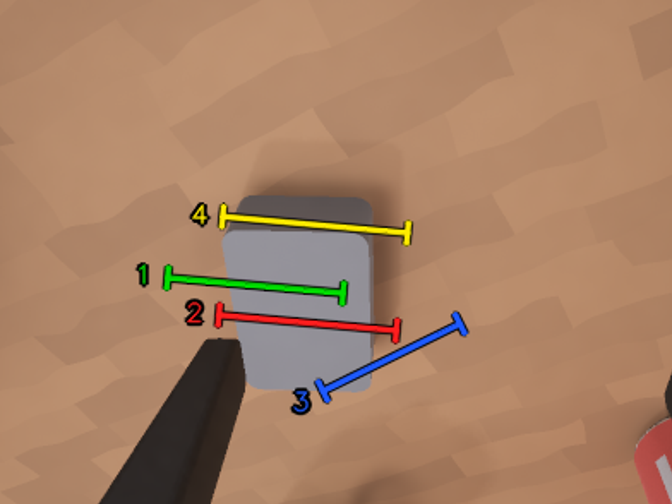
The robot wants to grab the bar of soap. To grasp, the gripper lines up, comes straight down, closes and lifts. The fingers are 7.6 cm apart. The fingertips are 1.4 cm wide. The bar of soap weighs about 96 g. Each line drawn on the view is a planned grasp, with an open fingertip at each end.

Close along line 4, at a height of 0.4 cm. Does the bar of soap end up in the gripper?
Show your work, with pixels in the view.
Open fingertips: (222, 216) and (407, 233)
Way in: clear.
The fingers overlap it by 2.1 cm from their tips.
Width at the pads: 5.5 cm
Once gripped, the pads press on it head-on.
Weight: about 96 g
Center of mass: (306, 297), 3.2 cm horizontally from the middle of where it's gripped
The pads can hold that.
Answer: Yes.
